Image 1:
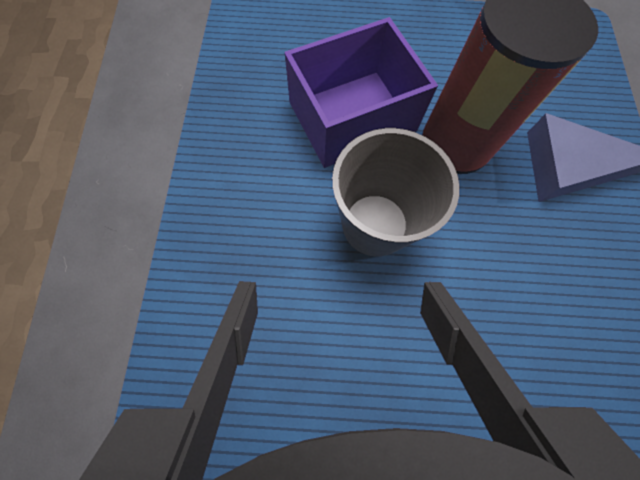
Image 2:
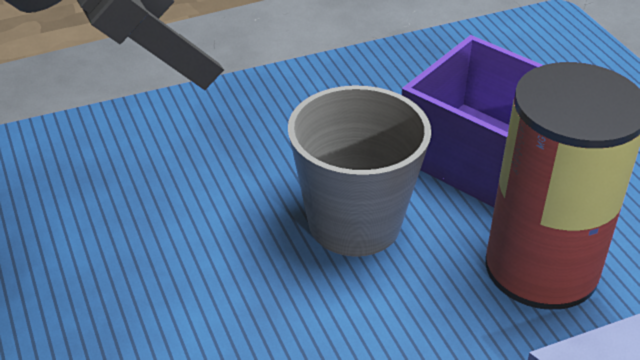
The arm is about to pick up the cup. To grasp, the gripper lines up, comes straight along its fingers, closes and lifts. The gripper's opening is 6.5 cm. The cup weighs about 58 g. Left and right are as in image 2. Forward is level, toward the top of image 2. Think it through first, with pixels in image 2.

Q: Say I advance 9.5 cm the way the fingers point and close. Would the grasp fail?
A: Open fingertips: (271, 91) and (318, 152)
Their height above the table: 5.8 cm
Way in: a finger hits the cup at (293, 144).
Answer: Yes
